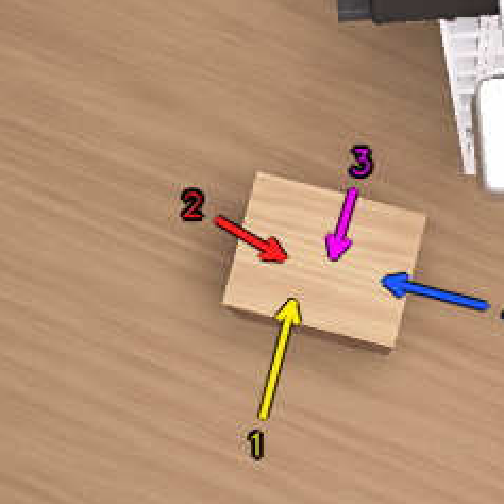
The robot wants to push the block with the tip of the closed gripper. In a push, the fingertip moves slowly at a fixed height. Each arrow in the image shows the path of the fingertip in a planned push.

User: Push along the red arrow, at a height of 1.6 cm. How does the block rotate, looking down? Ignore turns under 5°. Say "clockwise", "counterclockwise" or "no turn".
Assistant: no turn
